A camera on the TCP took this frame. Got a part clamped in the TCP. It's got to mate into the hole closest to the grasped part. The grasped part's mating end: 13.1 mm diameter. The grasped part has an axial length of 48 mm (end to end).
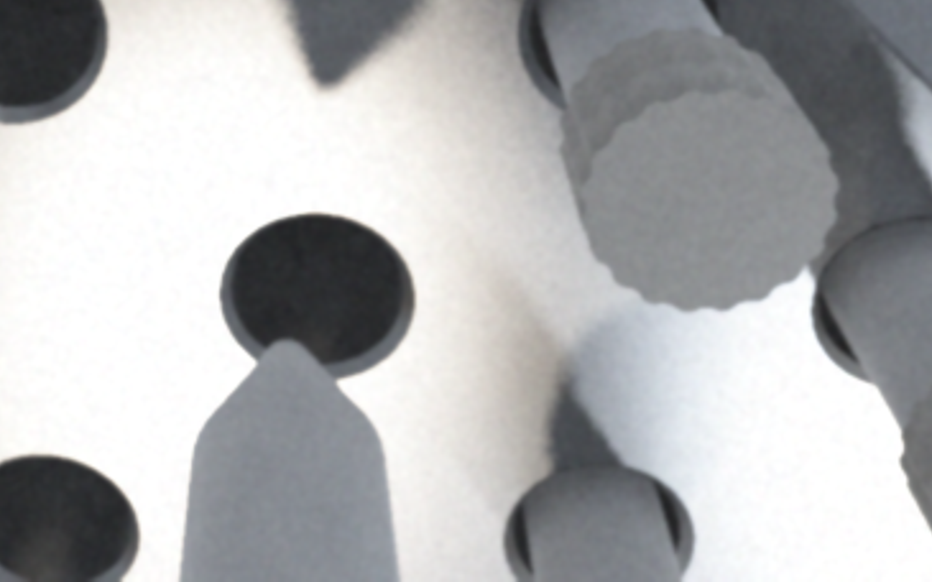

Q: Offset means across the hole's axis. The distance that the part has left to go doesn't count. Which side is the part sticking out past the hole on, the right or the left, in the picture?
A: left
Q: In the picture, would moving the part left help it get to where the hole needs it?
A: No
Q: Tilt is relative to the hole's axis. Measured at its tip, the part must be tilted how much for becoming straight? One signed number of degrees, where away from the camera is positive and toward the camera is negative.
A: -4°
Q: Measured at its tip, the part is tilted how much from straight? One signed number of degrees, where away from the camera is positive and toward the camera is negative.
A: +4°
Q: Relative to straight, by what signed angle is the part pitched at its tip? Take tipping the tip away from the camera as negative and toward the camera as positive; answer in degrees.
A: -4°
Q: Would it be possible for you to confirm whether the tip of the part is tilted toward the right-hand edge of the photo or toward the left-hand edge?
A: It is tilted toward the left-hand edge.
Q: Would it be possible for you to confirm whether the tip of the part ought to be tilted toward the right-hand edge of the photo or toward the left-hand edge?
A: It ought to be tilted toward the right-hand edge.
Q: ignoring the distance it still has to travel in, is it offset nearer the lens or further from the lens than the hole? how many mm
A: nearer the lens, 8.2 mm
